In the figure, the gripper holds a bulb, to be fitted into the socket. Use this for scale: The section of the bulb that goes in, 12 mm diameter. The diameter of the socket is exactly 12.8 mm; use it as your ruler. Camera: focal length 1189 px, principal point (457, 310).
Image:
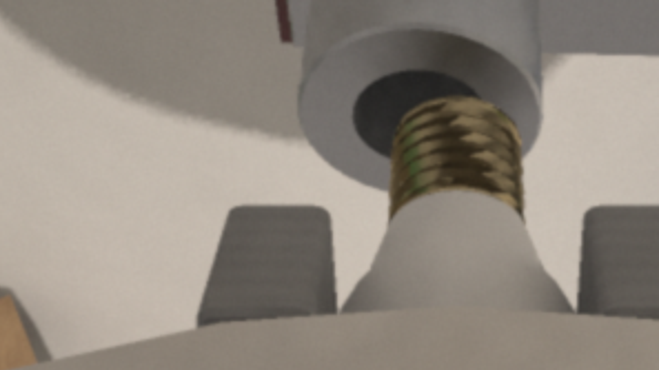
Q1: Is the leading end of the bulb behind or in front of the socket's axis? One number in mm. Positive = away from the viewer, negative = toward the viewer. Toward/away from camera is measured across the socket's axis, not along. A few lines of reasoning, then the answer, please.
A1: Leading end at (456, 142), socket at (420, 119)
Gap along the axis ≈ 3.9 mm
Pushed straight in, it lands at (457, 111)
Its miss has a component of 9.7 px toward the viewer
Scale that way ≈ 7.52 px/mm
Offset = 9.7 / 7.52 = 1.3 mm
So: -1.3
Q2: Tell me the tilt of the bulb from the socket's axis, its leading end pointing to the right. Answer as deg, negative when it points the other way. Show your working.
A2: Leading end at (456, 142)
10 mm back along its center line: (456, 223)
If it were straight, that would be at (454, 228)
The difference has a component of 2.0 px to the right
At about 11.62 px/mm, that's 2.0 / 11.62 = 0.2 mm
Its tail end leans asin(0.2 / 10) = 1° that way, so its leading end points to the left
So: -1
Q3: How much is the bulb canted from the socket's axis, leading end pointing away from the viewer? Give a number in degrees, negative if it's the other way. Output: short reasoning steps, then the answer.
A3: Leading end at (456, 142)
10 mm back along its center line: (456, 223)
If it were straight, that would be at (454, 228)
The difference has a component of 5.0 px toward the viewer
At about 7.28 px/mm, that's 5.0 / 7.28 = 0.7 mm
Its tail end leans asin(0.7 / 10) = 4° that way, so its leading end points away from the viewer
So: 4
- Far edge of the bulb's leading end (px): (454, 186)
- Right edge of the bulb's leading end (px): (519, 143)
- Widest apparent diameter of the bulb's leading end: 126 px
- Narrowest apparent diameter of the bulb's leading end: 92 px
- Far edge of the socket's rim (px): (419, 164)
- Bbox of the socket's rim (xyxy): [352, 70, 487, 164]
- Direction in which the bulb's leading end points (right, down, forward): [0.00, -0.78, 0.62]
